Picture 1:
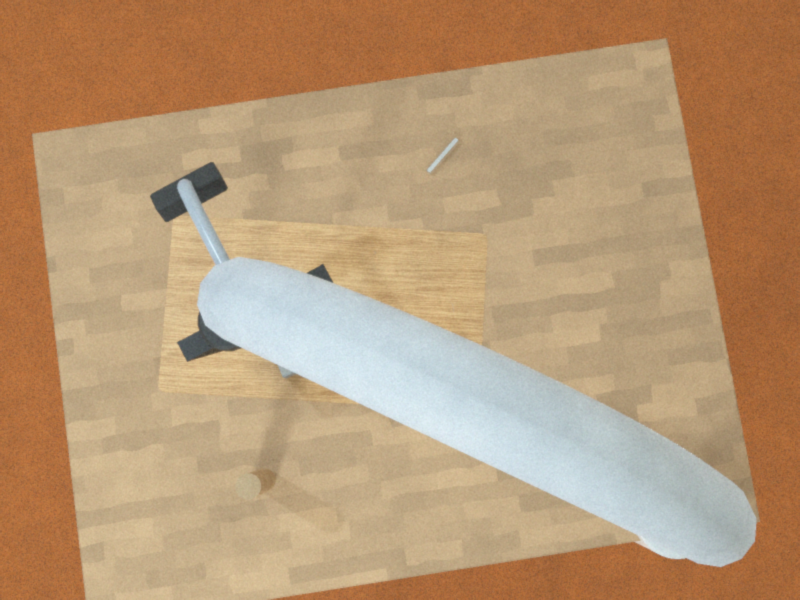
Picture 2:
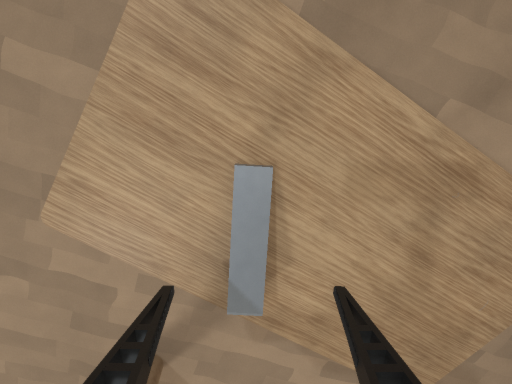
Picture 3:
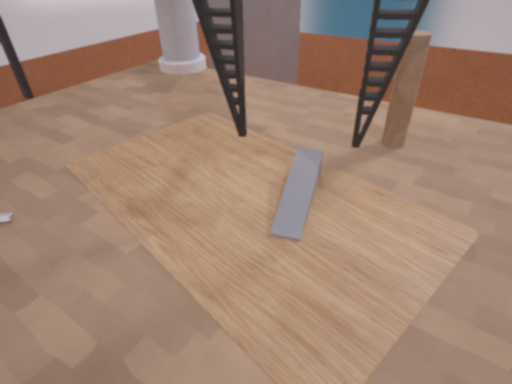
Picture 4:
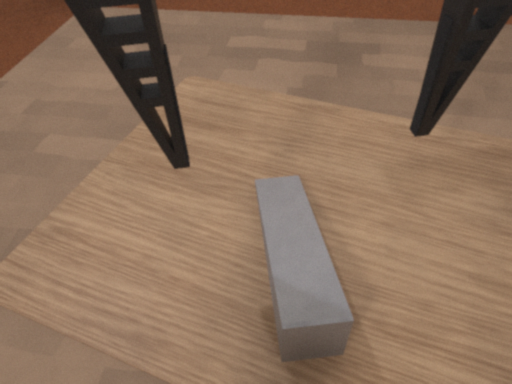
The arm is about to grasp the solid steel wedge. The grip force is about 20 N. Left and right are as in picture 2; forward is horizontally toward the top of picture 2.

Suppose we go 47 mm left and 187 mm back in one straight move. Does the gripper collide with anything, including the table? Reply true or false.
true
